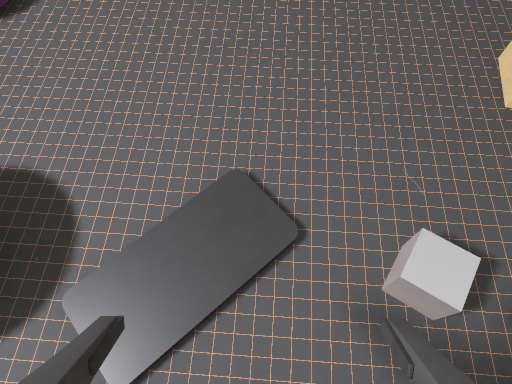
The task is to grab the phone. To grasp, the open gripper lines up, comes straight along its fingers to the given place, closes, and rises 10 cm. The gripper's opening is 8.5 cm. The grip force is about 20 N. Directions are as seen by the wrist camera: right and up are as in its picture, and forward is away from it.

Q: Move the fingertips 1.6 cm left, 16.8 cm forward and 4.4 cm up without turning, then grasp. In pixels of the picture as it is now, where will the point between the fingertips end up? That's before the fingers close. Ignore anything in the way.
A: [234, 191]

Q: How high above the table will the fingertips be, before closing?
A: 0.8 cm

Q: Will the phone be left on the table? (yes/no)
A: yes
